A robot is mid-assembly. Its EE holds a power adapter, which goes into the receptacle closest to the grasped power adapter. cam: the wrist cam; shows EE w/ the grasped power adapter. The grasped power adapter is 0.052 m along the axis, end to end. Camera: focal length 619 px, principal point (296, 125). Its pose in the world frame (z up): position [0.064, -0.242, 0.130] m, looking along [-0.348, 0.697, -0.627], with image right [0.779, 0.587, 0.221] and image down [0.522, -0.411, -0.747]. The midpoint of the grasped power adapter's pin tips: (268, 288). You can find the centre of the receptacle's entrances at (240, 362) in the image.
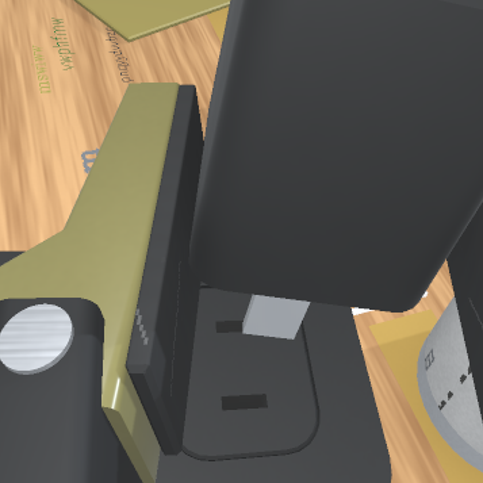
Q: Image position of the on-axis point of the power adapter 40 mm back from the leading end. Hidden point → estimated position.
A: (363, 26)
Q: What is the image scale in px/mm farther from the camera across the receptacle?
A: 5.9
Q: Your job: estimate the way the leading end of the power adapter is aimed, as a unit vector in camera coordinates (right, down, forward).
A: [-0.24, 0.75, 0.62]
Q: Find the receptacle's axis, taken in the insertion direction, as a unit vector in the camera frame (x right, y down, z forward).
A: [-0.22, 0.75, 0.63]
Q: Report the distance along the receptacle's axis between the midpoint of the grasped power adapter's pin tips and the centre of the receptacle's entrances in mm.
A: 24.7 mm
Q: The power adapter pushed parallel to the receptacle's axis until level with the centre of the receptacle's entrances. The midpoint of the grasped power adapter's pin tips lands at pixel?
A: (237, 381)
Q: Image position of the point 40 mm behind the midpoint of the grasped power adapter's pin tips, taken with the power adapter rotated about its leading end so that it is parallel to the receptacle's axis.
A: (355, 27)
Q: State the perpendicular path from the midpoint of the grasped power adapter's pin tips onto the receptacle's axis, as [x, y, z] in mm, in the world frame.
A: [-1.8, 2.7, 0.0]
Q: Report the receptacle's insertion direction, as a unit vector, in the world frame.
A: [0.00, 0.00, -1.00]
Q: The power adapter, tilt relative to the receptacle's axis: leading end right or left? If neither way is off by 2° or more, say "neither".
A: neither
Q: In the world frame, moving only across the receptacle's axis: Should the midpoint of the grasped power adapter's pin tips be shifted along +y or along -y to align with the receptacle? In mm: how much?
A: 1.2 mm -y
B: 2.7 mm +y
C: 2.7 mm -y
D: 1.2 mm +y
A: B
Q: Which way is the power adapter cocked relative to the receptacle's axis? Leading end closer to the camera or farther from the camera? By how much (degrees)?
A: Closer, 1°
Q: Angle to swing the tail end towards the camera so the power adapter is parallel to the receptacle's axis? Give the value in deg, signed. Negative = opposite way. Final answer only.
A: 1
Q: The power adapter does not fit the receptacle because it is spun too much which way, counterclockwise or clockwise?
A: clockwise
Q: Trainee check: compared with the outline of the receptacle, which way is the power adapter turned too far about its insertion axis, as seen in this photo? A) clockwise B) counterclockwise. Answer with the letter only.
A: A
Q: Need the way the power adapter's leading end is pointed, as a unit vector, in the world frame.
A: [-0.01, -0.02, -1.00]
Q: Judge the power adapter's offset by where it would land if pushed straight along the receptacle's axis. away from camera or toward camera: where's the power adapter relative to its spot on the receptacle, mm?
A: toward camera, 3.1 mm
